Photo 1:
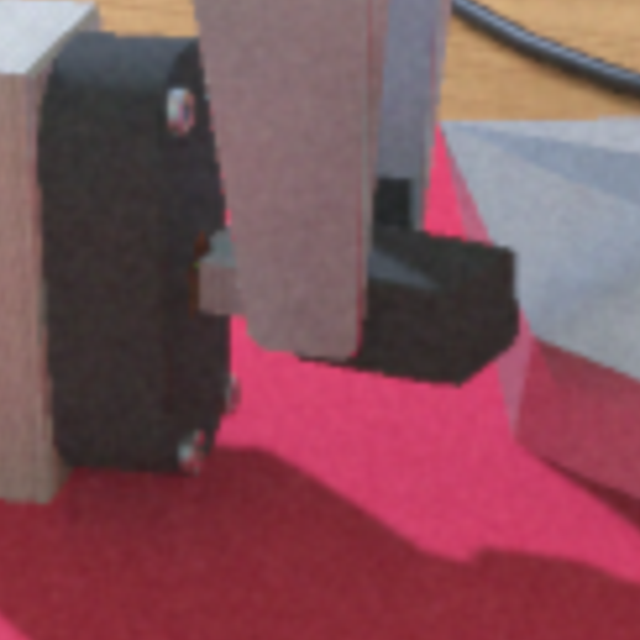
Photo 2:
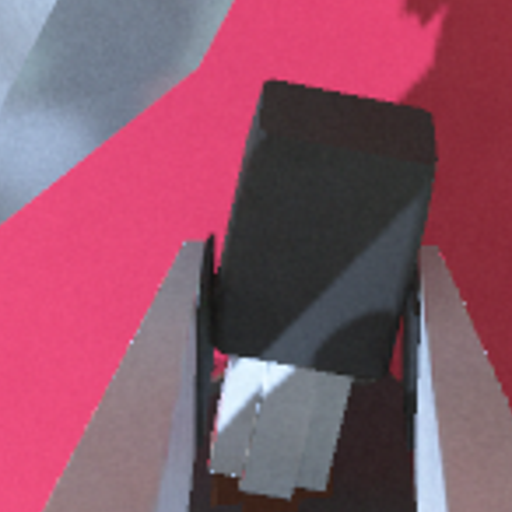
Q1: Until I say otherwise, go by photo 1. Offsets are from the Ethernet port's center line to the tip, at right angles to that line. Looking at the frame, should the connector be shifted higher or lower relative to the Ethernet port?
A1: Lower

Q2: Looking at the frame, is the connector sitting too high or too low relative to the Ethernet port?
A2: Too high

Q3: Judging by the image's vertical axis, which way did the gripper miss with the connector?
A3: Up

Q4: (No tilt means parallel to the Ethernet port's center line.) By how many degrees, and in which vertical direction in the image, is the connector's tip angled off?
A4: 5.3° up

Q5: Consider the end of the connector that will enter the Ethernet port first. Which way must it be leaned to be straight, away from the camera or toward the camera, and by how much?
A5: Toward the camera, 15.4°

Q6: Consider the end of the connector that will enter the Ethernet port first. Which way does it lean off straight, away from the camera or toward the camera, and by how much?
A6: Away from the camera, 15.4°

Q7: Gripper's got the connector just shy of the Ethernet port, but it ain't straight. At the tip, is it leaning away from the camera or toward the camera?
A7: Away
